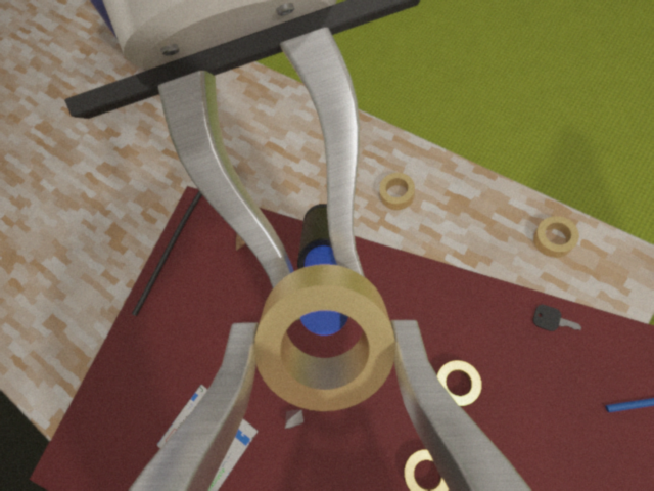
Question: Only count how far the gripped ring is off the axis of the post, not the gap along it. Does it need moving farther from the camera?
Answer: No.

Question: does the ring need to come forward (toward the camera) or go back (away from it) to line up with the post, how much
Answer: forward, 2 mm
